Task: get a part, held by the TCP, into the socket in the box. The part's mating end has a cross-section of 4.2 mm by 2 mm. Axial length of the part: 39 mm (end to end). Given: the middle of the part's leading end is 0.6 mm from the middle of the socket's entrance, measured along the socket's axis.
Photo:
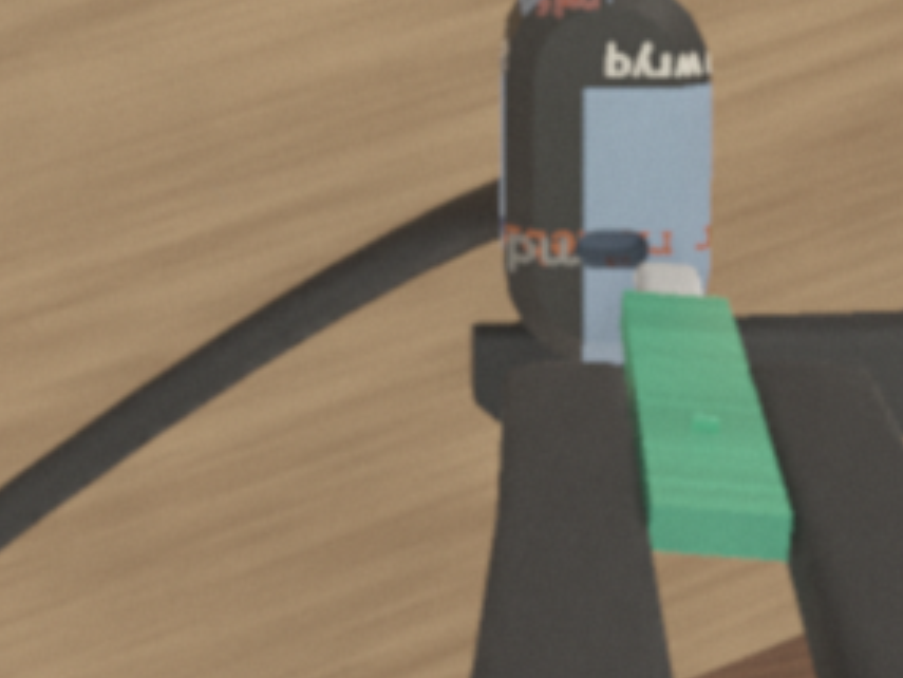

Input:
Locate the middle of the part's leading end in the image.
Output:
(666,278)

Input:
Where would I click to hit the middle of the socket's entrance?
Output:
(613,250)

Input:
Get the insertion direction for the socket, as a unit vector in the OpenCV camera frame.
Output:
[0.01, -0.10, 0.99]

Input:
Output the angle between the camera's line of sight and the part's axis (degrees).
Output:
18°

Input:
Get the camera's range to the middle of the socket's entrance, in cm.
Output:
13.7 cm

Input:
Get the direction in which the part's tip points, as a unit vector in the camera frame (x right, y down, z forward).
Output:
[0.04, -0.18, 0.98]

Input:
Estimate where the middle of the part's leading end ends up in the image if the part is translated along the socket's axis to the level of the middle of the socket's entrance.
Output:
(665,275)

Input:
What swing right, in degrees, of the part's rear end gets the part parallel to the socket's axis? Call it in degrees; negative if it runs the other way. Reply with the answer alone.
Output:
1

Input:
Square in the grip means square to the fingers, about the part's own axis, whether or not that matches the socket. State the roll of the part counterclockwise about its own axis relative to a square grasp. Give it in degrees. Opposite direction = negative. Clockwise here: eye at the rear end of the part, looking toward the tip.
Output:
-4

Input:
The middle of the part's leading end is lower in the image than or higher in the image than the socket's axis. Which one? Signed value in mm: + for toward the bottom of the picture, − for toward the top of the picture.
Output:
1.7

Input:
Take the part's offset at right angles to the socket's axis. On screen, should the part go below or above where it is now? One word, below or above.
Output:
above

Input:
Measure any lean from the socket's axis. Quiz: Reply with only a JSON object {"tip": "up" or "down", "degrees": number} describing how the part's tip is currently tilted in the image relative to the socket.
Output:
{"tip": "up", "degrees": 5}
